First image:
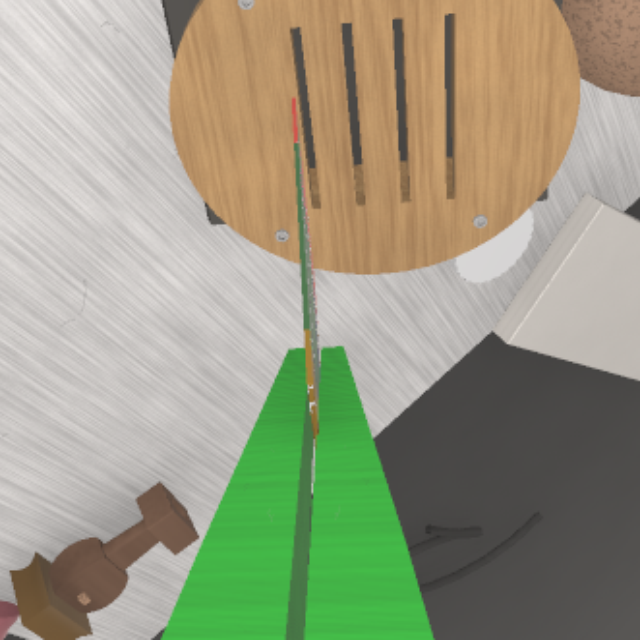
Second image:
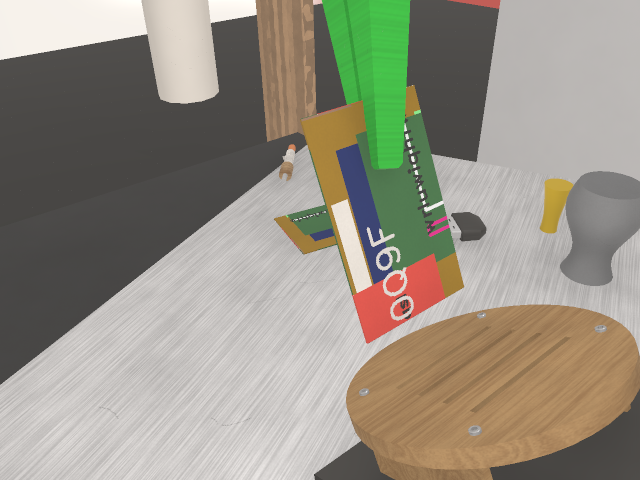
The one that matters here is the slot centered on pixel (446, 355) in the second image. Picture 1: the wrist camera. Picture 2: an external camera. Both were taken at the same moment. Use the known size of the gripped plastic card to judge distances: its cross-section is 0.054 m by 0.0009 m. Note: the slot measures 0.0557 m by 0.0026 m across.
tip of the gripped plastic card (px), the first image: (303, 192)
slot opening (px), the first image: (306, 124)
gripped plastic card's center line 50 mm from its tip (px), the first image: (313, 337)
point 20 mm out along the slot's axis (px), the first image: (305, 166)
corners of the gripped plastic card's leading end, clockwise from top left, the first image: (292, 102), (295, 102), (313, 271), (310, 271)
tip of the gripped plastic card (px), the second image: (418, 313)
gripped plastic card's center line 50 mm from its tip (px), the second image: (385, 194)
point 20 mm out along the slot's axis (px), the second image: (432, 311)
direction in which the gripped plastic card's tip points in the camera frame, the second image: [0.28, 0.93, 0.22]
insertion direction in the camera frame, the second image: [0.31, 0.93, 0.17]
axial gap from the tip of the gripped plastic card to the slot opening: 21.7 mm
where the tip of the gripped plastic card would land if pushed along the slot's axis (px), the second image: (433, 362)
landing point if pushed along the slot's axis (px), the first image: (305, 146)
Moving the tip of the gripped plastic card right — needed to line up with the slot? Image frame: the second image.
yes
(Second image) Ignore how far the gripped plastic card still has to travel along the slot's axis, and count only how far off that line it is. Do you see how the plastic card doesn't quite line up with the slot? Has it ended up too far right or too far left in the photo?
It's ended up too far left.
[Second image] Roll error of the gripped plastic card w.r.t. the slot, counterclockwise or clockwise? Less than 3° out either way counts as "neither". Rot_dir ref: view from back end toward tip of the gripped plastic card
neither
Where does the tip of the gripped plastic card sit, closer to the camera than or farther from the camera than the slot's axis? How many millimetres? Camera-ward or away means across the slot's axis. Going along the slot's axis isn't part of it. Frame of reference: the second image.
closer, 3.3 mm
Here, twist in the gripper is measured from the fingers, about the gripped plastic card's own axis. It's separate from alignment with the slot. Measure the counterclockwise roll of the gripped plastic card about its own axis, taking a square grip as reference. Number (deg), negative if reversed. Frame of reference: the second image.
0
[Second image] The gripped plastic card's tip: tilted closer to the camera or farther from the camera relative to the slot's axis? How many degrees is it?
farther, 3°
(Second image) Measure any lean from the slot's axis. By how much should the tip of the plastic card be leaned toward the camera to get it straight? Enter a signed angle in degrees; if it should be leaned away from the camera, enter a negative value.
3°
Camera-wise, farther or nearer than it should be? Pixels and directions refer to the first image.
Farther
